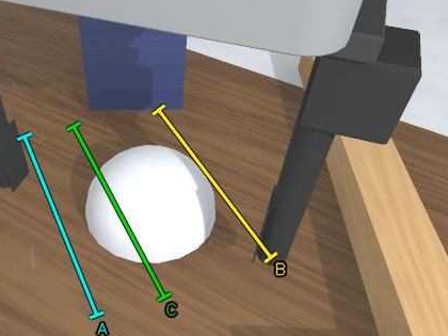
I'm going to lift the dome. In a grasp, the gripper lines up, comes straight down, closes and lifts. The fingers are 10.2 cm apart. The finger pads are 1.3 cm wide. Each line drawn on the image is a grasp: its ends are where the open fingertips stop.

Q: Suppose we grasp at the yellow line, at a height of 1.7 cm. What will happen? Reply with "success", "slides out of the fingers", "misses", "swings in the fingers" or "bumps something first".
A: slides out of the fingers
